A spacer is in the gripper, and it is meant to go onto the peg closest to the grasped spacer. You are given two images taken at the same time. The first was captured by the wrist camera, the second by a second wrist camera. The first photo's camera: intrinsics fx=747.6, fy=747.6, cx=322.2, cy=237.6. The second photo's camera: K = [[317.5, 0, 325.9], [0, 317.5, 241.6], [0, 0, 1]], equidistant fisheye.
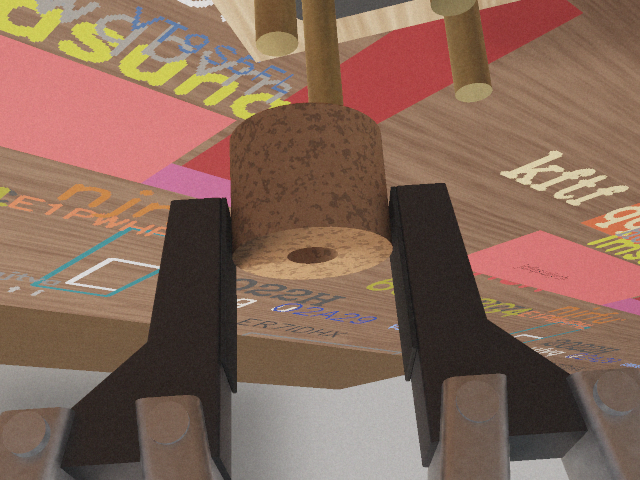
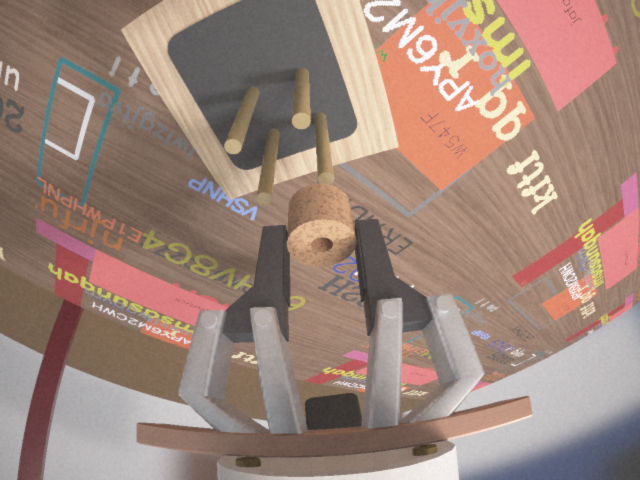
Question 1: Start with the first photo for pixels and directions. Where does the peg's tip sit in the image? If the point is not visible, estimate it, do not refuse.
(277, 44)
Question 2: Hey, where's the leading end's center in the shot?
(305, 140)
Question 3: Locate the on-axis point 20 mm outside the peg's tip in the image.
(283, 164)
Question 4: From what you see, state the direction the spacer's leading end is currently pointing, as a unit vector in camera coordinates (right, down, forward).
[-0.06, -0.94, 0.34]
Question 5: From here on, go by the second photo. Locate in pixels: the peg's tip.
(326, 178)
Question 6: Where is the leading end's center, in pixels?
(319, 207)
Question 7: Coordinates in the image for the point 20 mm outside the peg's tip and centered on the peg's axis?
(329, 213)
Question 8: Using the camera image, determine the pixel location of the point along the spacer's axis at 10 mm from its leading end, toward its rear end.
(320, 228)
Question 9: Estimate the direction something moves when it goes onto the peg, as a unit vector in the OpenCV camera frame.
[-0.06, -0.74, 0.68]
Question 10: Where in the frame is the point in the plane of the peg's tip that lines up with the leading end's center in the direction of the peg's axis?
(317, 179)
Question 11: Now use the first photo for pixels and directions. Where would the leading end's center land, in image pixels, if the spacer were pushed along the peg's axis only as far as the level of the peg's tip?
(298, 42)
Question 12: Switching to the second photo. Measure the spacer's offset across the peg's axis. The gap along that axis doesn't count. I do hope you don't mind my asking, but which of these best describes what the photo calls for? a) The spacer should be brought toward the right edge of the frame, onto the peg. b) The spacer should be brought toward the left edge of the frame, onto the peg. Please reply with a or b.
a
